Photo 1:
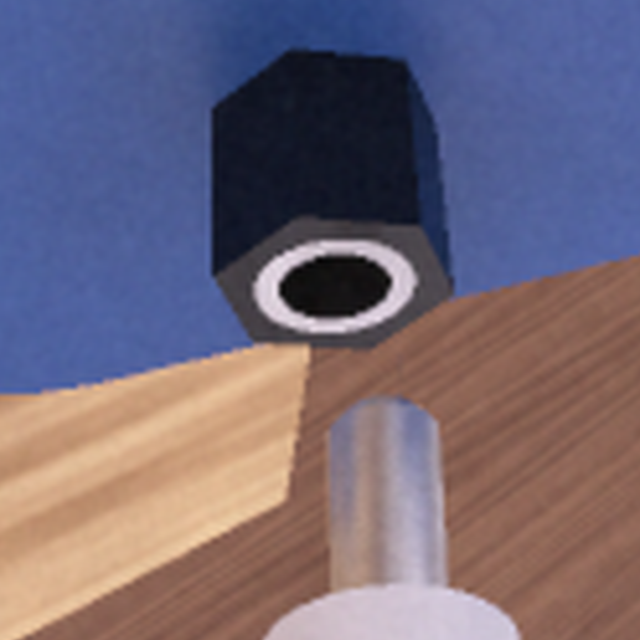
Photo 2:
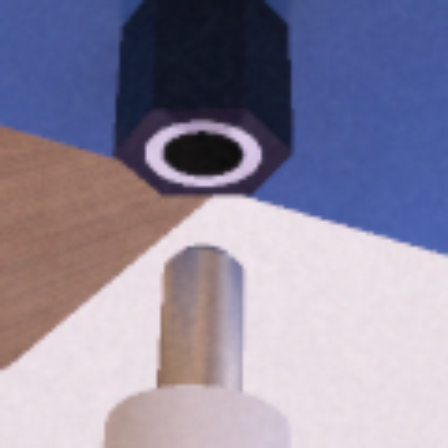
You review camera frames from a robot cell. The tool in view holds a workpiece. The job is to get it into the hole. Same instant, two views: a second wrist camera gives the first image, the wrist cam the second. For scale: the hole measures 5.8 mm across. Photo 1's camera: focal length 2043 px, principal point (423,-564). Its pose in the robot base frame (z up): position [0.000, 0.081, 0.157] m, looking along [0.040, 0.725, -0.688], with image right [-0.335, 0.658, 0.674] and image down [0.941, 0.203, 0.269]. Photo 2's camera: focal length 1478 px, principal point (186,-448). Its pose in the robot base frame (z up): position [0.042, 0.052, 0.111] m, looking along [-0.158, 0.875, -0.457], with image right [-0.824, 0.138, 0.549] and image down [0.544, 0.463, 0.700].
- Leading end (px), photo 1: (383,417)
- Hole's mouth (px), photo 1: (335,286)
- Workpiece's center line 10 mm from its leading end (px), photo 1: (390,627)
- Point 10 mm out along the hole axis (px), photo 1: (346,476)
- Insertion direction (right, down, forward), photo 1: [-0.09, -0.57, 0.82]
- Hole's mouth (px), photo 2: (202,154)
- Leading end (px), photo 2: (204,260)
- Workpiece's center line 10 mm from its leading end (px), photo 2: (198,414)
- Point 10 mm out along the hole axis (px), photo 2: (200,296)
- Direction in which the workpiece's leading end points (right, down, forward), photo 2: [0.04, -0.57, 0.82]
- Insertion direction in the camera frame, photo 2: [0.02, -0.60, 0.80]
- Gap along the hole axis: 6.1 mm
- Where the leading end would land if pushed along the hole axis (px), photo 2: (205,175)
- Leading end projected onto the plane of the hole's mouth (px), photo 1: (375,304)

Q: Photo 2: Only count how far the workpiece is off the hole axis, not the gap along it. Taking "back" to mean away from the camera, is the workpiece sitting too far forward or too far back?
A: too far back

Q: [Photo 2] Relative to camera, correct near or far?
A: Near

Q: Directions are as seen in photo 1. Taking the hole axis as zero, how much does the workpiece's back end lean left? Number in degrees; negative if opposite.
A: 2
